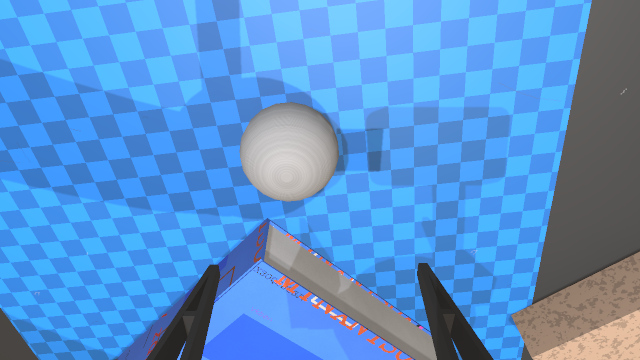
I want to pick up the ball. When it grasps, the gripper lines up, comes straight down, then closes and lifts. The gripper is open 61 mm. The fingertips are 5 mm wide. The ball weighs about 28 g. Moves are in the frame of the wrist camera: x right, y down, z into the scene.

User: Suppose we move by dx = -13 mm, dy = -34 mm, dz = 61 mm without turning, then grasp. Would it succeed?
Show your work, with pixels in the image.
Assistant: Open fingertips: (221, 166) and (357, 165)
Their height above the table: 27 mm
Way in: clear.
The fingers overlap it by 17 mm from their tips.
Width at the pads: 42 mm
Once gripped, the pads press on it about 15° from head-on.
Weight: about 28 g
Center of mass: (289, 151), 4 mm horizontally from the middle of where it's gripped
The pads can hold that.
Answer: Yes.
